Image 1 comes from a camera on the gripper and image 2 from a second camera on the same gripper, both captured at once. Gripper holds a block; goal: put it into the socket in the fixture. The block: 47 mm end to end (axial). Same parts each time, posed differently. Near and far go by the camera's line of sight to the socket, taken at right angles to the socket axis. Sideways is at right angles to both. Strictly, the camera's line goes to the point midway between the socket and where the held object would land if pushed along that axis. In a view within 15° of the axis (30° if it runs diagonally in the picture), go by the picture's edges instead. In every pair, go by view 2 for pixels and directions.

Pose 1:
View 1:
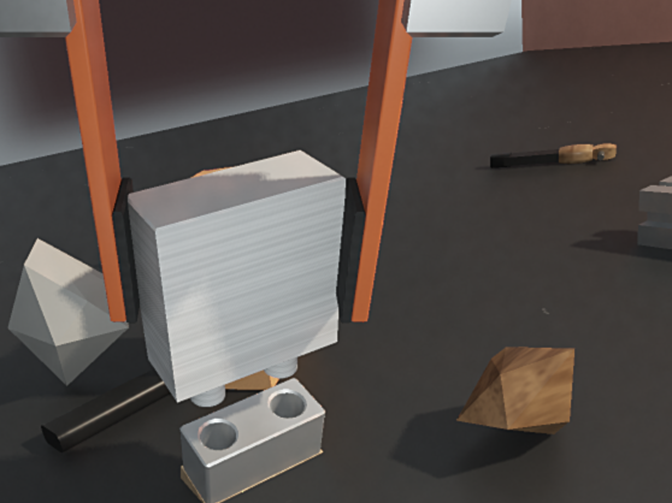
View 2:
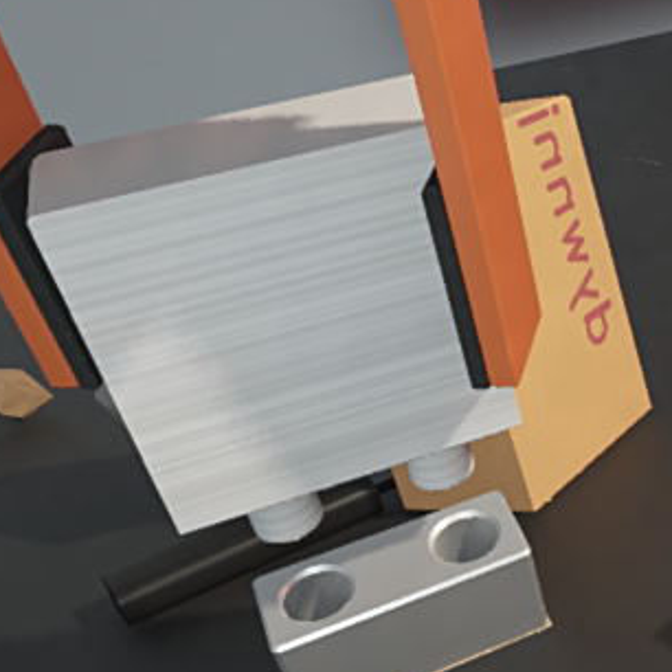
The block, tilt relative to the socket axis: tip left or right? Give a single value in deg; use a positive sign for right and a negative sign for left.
0

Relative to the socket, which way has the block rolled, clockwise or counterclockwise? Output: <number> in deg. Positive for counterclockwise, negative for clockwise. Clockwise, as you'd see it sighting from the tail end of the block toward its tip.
-2

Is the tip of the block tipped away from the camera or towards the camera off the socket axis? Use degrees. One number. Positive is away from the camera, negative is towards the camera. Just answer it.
-5

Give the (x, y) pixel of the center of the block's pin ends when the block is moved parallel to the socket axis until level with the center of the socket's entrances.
[385, 542]

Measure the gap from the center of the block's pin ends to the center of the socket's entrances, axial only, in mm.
8 mm

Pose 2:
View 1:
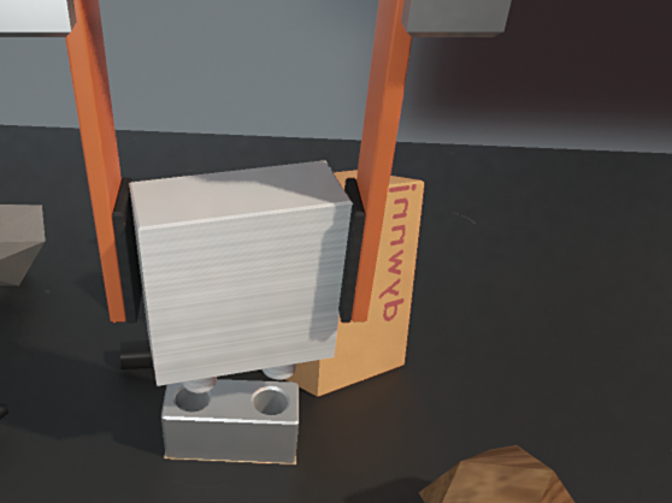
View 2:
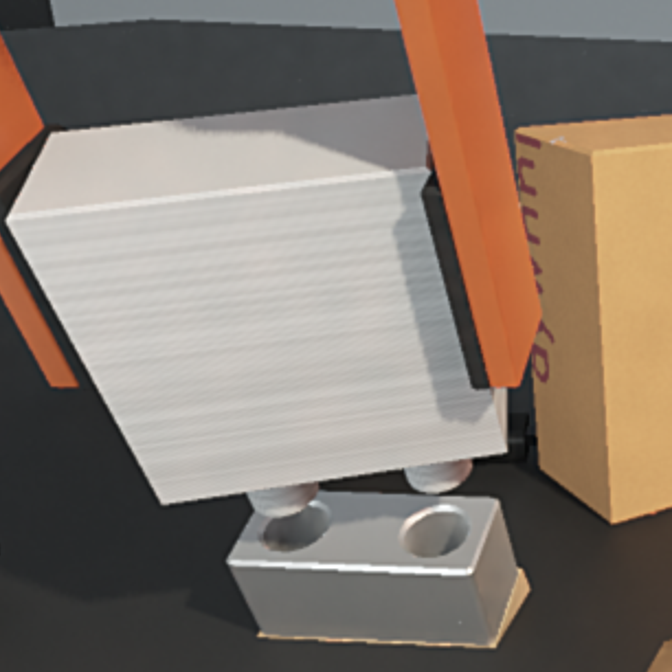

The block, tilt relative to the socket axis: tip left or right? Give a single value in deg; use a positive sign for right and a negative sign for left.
1

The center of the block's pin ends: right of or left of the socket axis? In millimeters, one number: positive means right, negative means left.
2

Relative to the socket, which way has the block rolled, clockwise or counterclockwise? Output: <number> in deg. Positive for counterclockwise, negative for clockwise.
16

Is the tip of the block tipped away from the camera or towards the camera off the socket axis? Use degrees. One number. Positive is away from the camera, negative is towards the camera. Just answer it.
1

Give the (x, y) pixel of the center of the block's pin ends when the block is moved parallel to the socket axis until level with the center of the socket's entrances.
[380, 527]

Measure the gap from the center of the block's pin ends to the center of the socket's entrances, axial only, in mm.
8 mm
